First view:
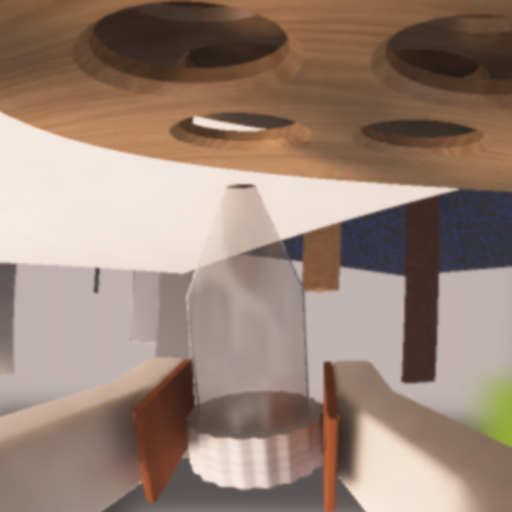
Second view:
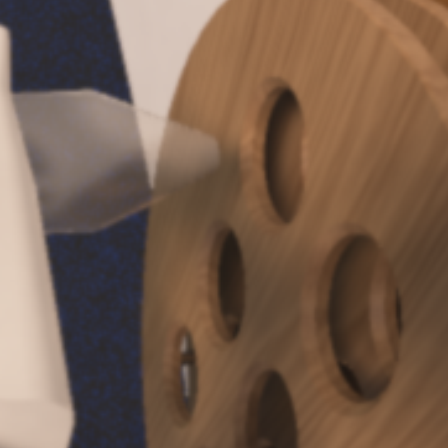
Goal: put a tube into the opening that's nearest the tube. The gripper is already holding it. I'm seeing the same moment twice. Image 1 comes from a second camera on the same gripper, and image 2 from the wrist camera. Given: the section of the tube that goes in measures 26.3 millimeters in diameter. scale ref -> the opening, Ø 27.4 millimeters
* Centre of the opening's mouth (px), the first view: (240, 134)
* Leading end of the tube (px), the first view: (240, 186)
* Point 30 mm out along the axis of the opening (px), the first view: (235, 268)
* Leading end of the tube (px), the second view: (213, 153)
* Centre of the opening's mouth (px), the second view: (270, 155)
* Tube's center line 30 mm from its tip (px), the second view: (59, 162)
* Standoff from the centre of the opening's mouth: 11.8 mm
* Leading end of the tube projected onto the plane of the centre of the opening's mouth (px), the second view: (268, 153)
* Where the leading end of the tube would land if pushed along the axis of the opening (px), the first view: (243, 135)

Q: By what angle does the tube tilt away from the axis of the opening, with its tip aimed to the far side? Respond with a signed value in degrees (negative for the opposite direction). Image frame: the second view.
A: -3

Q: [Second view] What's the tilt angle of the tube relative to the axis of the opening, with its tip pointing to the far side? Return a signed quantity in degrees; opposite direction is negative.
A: -3

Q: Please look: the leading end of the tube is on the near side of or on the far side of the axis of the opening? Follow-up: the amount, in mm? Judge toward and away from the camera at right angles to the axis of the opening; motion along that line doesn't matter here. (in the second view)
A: Far side, 1.2 mm

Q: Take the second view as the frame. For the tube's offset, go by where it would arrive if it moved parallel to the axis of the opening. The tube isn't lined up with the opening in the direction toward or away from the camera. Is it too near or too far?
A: Too far
